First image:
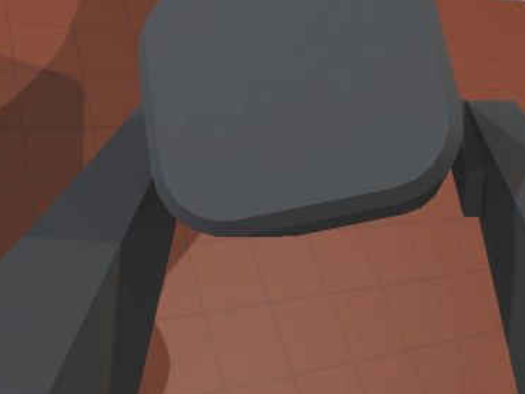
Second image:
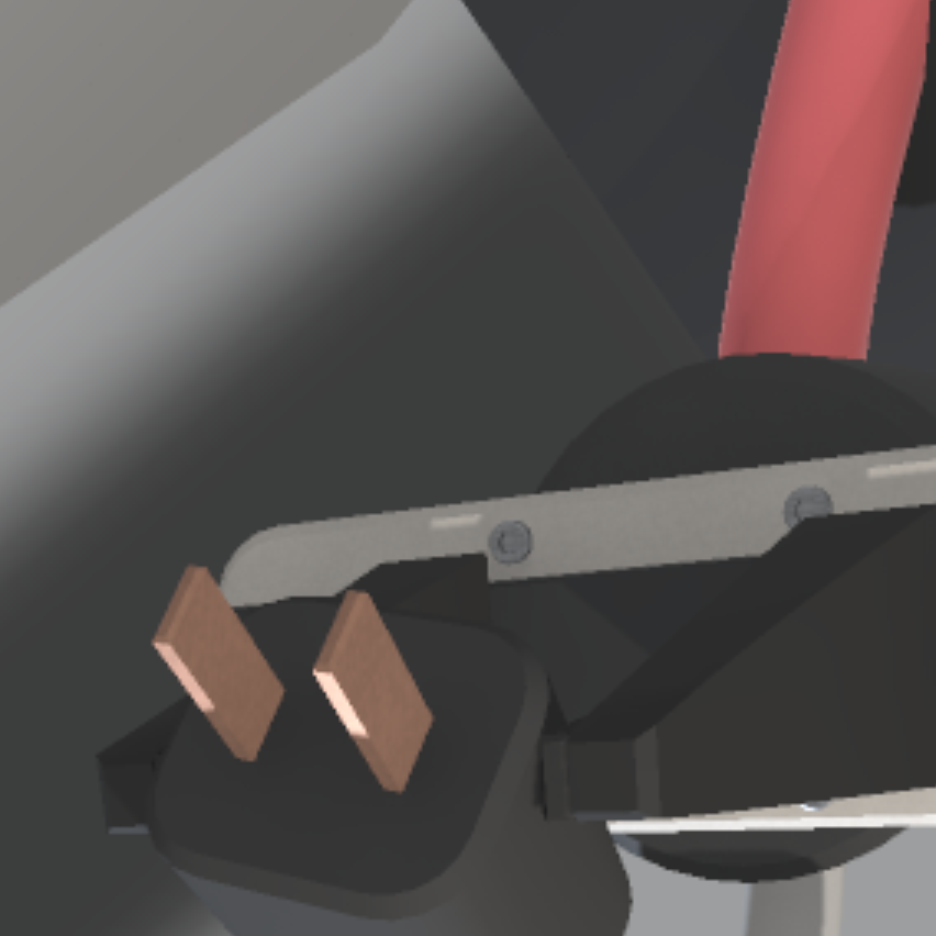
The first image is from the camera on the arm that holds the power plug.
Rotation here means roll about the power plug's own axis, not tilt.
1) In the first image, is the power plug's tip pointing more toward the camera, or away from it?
away
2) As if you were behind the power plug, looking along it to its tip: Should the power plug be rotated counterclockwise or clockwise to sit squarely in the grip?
clockwise
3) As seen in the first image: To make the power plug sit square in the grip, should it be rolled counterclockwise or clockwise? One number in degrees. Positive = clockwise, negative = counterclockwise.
10.9
